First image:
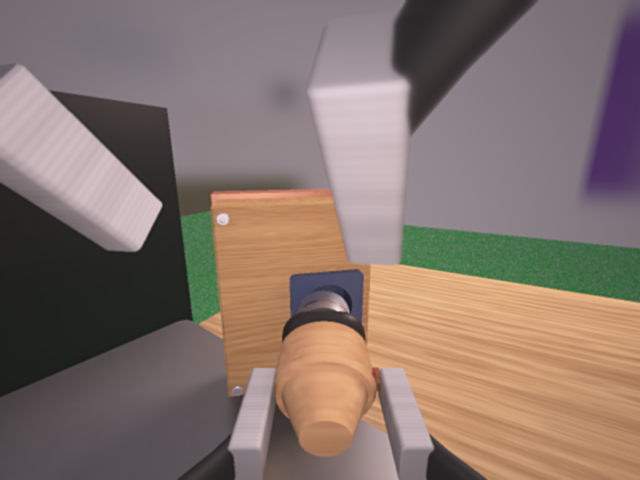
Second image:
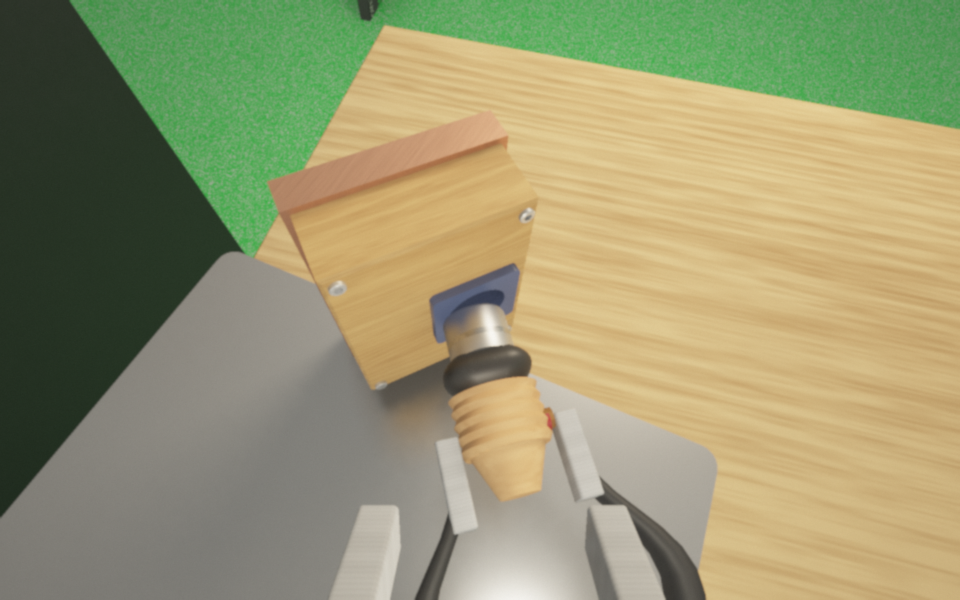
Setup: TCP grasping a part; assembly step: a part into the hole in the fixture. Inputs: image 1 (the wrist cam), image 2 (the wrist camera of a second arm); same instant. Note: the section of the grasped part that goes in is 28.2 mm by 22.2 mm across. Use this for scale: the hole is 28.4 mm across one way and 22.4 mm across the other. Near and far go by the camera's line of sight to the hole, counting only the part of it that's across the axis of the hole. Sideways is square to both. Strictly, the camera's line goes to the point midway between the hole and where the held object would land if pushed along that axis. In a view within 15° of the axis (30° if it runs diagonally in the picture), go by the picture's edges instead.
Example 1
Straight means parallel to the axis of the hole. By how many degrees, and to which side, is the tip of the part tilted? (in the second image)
12° to the right

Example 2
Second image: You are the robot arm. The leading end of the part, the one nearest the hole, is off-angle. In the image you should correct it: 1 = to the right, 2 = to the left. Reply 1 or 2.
2

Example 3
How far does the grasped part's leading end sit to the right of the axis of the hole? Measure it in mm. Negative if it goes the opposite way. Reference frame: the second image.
-4

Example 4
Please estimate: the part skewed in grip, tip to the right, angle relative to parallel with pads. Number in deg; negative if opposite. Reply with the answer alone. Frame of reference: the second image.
0

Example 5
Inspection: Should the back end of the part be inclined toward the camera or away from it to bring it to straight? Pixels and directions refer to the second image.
The back end should be inclined 3° away from the camera.

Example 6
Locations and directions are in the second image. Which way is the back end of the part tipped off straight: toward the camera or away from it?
The back end is tipped toward the camera.
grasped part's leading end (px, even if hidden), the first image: (323, 313)
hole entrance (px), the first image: (327, 308)
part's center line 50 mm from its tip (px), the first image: (324, 377)
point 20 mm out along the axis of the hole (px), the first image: (337, 327)
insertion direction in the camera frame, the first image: [-0.21, -0.26, 0.94]
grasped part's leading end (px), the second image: (473, 318)
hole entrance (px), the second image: (476, 309)
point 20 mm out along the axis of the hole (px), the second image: (496, 346)
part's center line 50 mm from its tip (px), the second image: (502, 427)
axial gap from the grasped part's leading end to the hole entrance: 3 mm
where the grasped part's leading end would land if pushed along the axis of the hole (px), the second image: (469, 312)
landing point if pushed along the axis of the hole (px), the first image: (321, 310)
